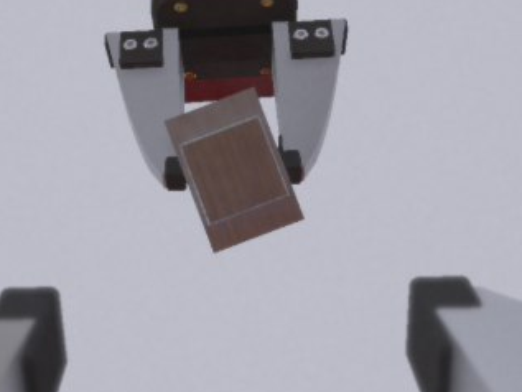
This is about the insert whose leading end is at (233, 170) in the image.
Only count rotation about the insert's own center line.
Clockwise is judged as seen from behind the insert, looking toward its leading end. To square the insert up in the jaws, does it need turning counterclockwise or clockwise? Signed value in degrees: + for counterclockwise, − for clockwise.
17.6

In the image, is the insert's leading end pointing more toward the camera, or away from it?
Toward
